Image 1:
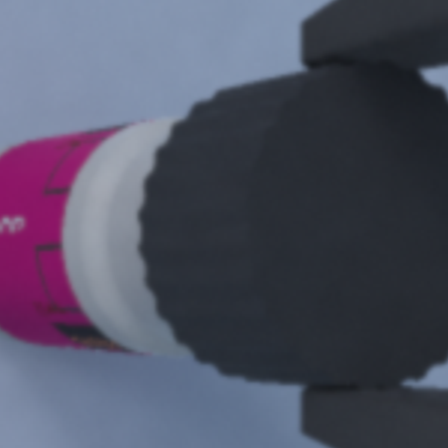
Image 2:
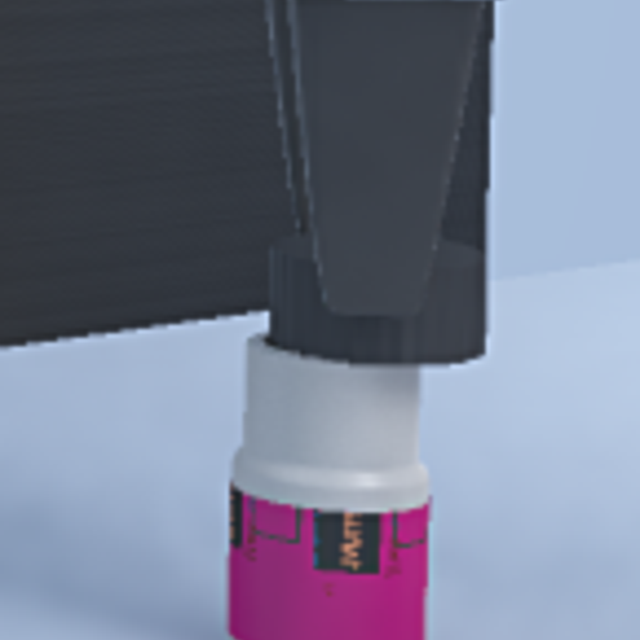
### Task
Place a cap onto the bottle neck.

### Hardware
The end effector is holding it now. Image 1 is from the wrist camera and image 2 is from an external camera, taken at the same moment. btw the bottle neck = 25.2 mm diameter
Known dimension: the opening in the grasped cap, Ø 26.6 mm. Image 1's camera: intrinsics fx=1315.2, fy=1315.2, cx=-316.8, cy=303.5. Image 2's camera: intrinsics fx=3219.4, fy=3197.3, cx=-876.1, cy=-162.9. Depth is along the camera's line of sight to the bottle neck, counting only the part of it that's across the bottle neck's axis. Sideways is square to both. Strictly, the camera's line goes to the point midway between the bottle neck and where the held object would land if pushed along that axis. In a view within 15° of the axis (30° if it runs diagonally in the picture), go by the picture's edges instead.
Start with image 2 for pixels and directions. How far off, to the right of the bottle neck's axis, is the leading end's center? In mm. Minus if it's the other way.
+6
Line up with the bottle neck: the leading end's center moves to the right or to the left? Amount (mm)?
6 mm left
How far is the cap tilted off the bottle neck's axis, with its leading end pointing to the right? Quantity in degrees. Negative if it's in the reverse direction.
+1
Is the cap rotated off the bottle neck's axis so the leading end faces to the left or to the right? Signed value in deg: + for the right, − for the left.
+1
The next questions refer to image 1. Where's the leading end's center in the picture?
(261, 232)
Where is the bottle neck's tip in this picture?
(305, 232)
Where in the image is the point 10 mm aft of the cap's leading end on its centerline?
(339, 227)
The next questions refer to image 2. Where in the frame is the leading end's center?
(376, 343)
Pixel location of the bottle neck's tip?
(333, 345)
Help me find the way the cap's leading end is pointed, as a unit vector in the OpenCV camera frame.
[0.01, 1.00, 0.06]
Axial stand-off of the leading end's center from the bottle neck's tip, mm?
1 mm
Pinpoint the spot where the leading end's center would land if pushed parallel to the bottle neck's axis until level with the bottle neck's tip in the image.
(376, 347)
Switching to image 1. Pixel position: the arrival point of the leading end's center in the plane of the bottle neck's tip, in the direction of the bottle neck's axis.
(257, 233)
